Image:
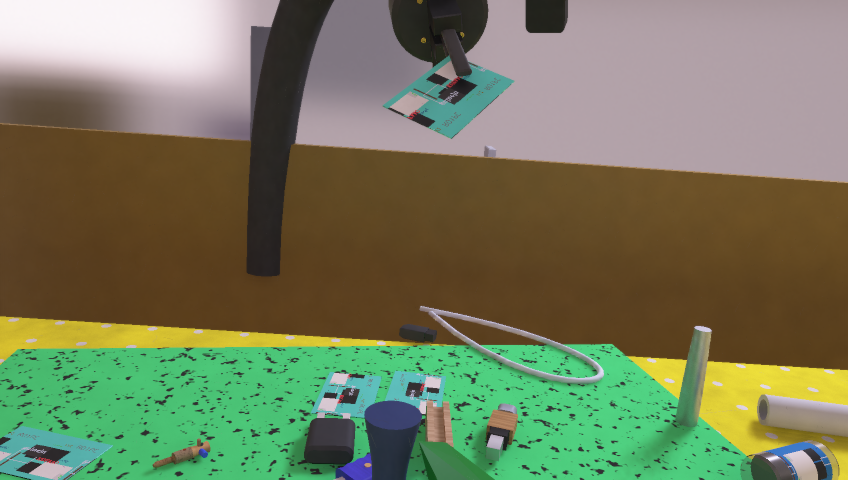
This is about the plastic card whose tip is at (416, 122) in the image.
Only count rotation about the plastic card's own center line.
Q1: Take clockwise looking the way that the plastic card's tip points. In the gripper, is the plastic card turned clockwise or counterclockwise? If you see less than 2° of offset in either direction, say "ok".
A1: Counterclockwise
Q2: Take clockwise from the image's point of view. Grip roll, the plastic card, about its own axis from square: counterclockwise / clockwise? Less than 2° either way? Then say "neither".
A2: Clockwise
